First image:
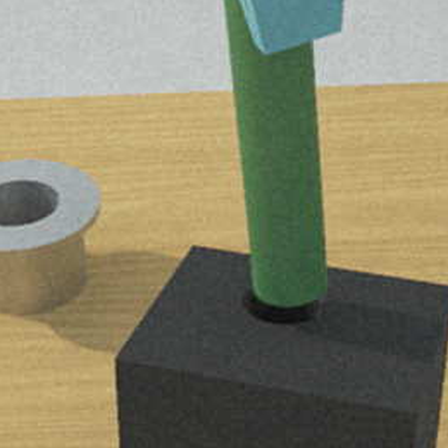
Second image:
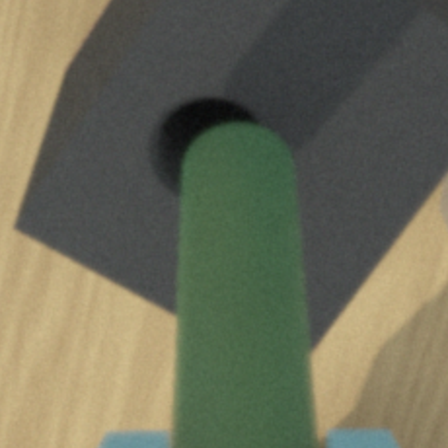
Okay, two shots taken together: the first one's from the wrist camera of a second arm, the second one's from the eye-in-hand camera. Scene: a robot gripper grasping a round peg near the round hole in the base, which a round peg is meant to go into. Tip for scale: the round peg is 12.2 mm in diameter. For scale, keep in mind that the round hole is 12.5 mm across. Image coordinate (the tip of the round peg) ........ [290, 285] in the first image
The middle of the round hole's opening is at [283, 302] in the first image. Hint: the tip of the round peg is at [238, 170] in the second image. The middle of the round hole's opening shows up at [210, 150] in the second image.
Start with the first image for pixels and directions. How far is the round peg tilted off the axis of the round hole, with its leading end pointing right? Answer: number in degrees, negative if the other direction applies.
5.7

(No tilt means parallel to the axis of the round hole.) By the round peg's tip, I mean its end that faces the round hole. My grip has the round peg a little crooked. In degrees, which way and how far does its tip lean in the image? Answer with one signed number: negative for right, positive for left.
-5.7°

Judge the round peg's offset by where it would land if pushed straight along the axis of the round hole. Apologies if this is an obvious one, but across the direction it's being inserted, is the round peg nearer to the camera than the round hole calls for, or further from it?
nearer

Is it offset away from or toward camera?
Toward

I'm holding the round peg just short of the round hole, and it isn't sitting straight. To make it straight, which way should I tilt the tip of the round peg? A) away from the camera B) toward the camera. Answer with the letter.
B

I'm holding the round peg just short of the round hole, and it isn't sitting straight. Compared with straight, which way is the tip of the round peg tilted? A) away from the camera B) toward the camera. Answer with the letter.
A

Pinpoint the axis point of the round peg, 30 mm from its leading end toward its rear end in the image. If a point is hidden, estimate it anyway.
[277, 118]

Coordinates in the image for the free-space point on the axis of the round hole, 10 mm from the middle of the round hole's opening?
[285, 249]

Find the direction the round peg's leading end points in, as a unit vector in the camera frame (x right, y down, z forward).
[0.08, 0.80, 0.59]

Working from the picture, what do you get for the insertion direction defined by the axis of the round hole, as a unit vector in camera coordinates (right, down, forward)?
[-0.02, 0.84, 0.55]

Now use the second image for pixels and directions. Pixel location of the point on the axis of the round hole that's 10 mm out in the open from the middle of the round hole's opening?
[207, 192]

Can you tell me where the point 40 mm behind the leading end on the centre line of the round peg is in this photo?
[244, 440]

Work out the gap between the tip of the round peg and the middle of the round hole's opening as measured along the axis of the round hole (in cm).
0.52 cm

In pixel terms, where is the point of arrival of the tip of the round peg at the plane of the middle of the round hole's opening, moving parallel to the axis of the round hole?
[239, 149]

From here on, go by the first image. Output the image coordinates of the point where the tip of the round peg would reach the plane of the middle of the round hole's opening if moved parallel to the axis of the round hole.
[289, 311]

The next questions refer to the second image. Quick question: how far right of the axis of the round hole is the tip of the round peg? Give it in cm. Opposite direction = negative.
0.32
